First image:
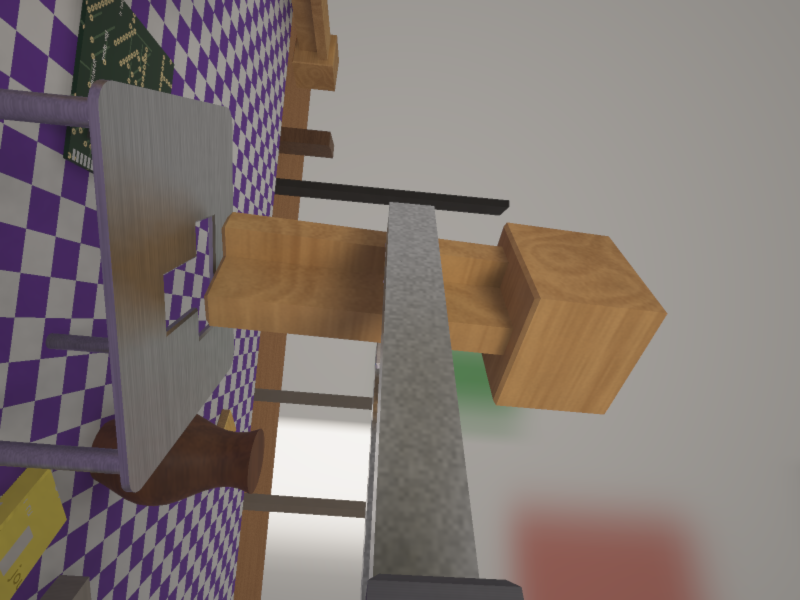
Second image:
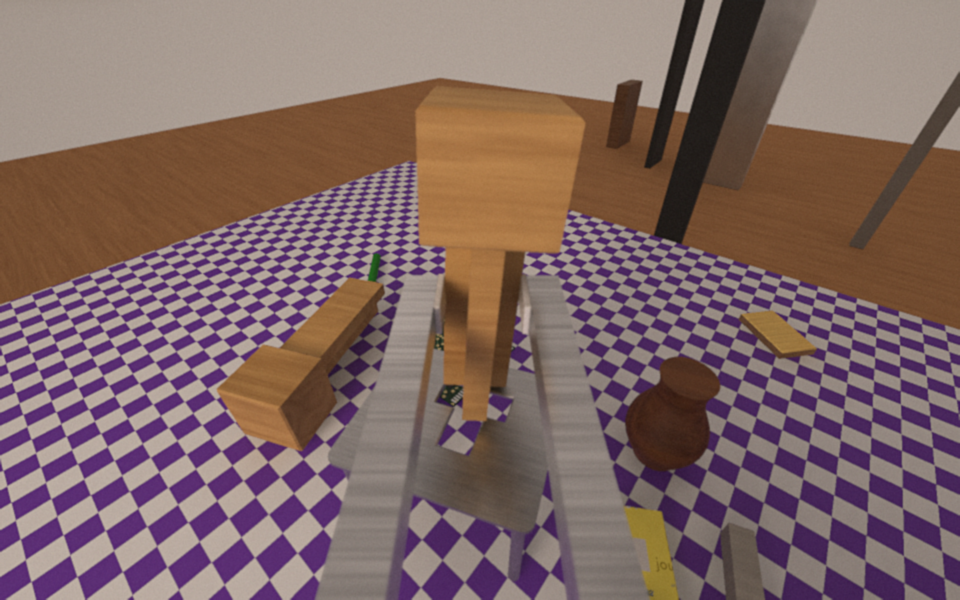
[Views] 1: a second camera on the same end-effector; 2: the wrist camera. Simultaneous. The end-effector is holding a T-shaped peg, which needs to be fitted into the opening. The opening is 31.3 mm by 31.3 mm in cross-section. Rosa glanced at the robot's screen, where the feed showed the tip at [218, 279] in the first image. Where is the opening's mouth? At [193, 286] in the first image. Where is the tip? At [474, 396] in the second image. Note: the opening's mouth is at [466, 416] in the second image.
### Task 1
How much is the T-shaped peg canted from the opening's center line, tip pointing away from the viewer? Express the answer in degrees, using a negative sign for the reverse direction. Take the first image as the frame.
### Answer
-5
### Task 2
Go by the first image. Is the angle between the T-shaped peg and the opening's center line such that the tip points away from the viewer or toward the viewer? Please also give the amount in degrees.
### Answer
5° toward
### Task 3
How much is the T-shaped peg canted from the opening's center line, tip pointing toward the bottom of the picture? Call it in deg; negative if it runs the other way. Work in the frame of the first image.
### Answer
-1
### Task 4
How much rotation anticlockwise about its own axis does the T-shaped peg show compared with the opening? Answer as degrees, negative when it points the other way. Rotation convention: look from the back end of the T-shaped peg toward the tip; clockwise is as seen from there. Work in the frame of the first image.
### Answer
19
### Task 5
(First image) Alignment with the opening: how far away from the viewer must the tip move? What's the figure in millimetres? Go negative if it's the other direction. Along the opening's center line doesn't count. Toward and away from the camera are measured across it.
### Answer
-8.4
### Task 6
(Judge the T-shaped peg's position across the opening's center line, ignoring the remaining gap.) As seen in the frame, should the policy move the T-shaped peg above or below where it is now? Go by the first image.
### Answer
Below
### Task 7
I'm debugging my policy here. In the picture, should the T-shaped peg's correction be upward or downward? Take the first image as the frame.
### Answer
Downward
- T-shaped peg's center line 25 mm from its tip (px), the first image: [310, 289]
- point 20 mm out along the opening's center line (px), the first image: [272, 293]
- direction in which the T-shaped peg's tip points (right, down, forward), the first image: [-0.99, -0.11, -0.13]
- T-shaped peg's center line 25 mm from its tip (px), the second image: [478, 352]
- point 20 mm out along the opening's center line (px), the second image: [465, 385]
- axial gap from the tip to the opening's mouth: 3.1 mm
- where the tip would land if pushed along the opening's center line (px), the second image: [474, 400]
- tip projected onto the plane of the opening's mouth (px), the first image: [206, 278]
